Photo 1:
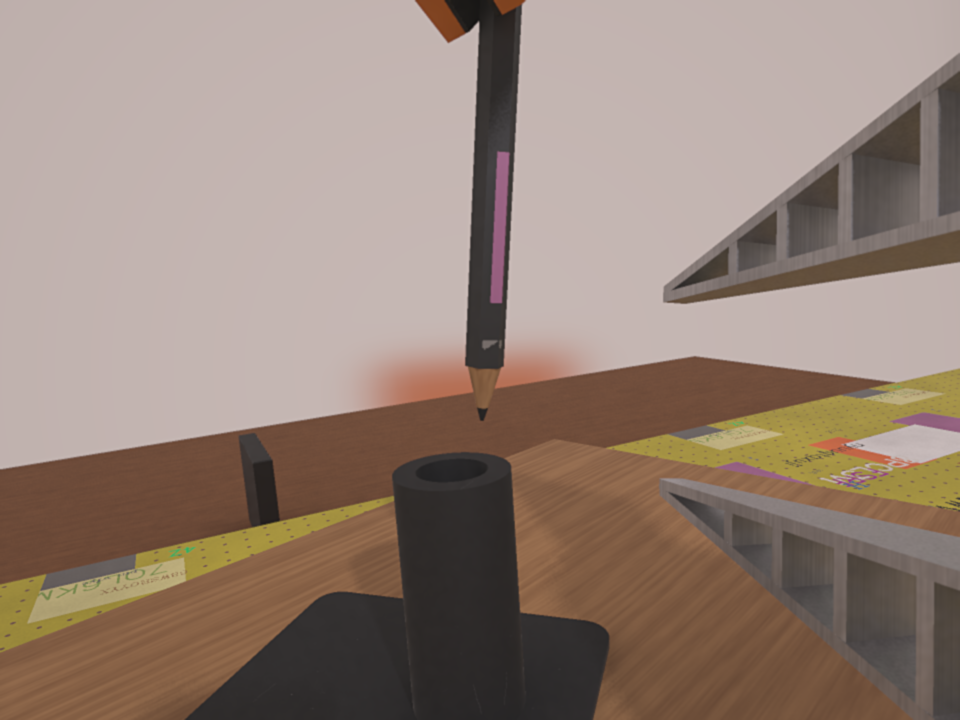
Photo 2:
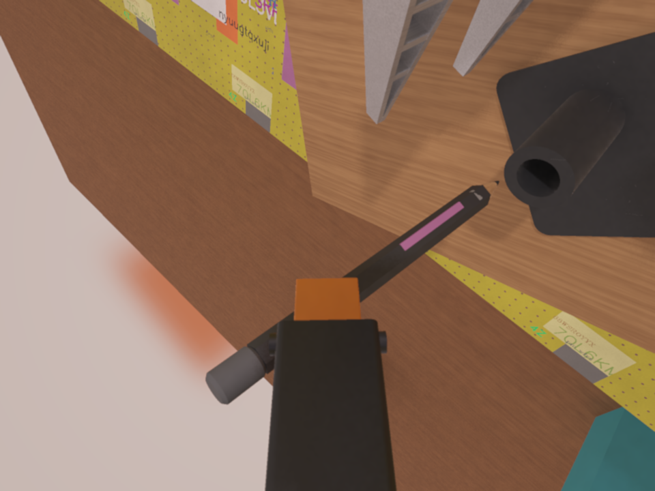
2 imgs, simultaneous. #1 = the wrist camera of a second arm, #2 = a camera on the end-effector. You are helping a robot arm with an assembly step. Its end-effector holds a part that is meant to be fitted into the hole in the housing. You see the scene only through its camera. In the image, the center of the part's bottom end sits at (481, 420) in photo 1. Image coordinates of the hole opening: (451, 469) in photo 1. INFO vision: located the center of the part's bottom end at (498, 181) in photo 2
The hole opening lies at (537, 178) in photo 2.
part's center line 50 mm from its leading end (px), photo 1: (491, 204)
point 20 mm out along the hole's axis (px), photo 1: (445, 382)
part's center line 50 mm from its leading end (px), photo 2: (419, 239)
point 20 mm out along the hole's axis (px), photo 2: (514, 204)
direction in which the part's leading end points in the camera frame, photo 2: [0.72, -0.46, 0.51]
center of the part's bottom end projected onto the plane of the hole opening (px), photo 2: (508, 171)
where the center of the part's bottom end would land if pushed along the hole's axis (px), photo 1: (484, 456)
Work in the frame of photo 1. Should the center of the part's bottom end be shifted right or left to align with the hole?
left
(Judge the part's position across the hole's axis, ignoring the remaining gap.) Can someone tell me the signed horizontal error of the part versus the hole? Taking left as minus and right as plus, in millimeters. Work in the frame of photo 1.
+7.8 mm
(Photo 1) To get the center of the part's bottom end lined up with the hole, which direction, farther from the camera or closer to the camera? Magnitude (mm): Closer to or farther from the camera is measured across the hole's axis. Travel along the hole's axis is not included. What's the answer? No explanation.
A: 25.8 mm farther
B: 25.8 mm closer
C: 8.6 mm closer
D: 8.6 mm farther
C
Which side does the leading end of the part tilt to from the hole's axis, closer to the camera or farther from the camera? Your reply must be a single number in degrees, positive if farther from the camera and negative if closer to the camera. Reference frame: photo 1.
-0.1
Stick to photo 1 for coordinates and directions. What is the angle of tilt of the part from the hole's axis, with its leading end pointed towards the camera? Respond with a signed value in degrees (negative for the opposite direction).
0.1
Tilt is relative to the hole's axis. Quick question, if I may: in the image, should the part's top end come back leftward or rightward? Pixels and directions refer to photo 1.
It should come back 6.4° leftward.
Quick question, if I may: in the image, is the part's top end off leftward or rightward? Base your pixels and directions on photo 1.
It is off 6.4° rightward.
